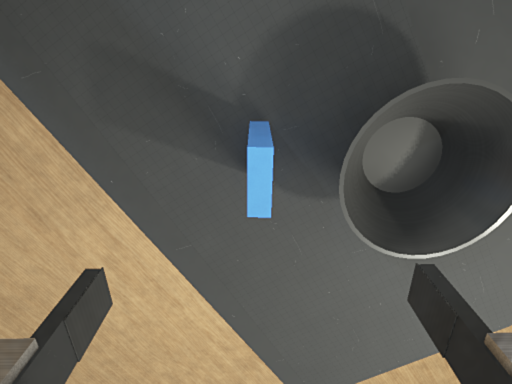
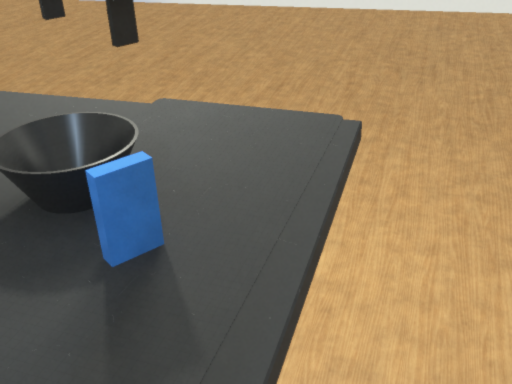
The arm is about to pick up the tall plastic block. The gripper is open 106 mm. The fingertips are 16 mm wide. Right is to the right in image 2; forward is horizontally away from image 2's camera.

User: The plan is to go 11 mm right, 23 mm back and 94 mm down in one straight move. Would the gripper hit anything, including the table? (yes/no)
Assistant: no
